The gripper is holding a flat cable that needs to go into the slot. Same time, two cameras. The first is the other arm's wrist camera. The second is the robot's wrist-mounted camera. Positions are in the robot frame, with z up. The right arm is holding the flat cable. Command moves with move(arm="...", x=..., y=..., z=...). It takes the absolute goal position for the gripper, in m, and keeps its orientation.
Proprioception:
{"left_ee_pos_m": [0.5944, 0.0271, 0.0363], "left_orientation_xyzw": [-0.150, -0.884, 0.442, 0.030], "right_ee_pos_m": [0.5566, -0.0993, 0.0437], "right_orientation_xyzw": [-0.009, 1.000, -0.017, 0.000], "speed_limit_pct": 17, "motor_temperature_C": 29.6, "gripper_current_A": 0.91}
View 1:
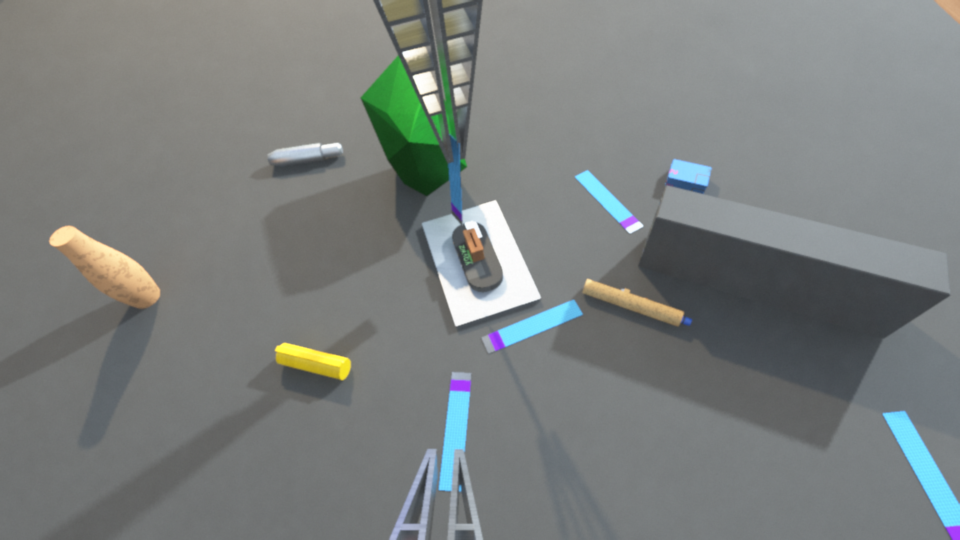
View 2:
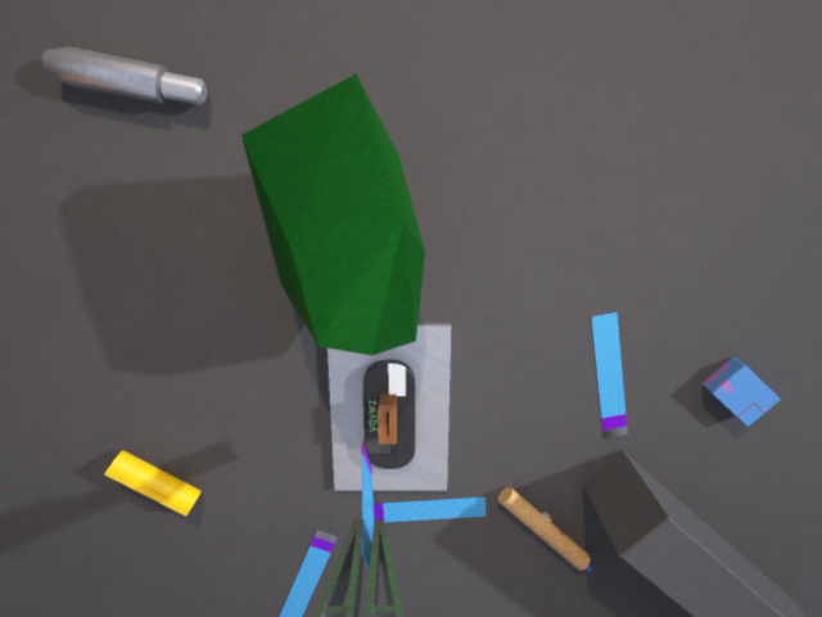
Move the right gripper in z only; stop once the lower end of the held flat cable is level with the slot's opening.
move(arm="right", x=0.5566, y=-0.0993, z=0.0243)
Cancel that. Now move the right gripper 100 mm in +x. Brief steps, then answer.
Now at [0.5566, -0.0993, 0.0437]
Move by [0.1000, 0.0000, 0.0000]
x: 0.5566 + 0.1000 = 0.6566
y: -0.0993 + 0.0000 = -0.0993
z: 0.0437 + 0.0000 = 0.0437
Answer: move(arm="right", x=0.6566, y=-0.0993, z=0.0437)
